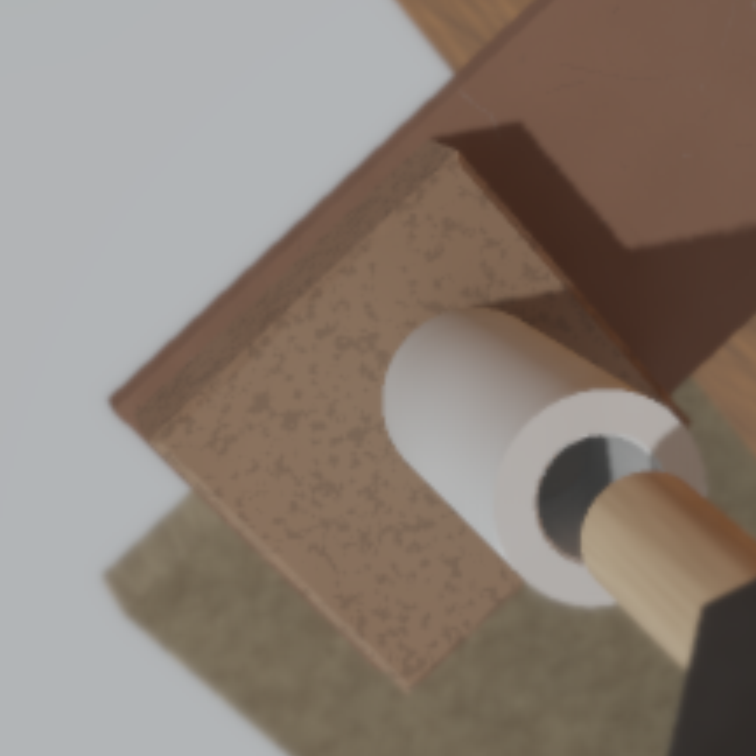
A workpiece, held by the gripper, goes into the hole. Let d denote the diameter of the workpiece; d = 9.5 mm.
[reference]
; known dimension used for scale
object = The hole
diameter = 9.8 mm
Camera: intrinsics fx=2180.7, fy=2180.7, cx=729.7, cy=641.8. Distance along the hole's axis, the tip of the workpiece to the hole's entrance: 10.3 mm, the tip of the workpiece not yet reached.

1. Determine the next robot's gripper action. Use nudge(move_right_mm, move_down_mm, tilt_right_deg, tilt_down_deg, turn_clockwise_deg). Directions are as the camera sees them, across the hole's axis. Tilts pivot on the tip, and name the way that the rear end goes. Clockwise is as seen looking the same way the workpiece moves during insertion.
nudge(0.1, -0.1, -3, -5, 0)
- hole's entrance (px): (601, 499)
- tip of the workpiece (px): (643, 534)
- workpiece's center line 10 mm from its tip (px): (697, 583)
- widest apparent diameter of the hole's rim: 130 px
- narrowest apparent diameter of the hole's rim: 120 px
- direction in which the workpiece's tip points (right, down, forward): [-0.40, -0.37, 0.84]
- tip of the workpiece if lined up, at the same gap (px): (644, 533)
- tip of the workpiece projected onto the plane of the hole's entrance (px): (600, 500)
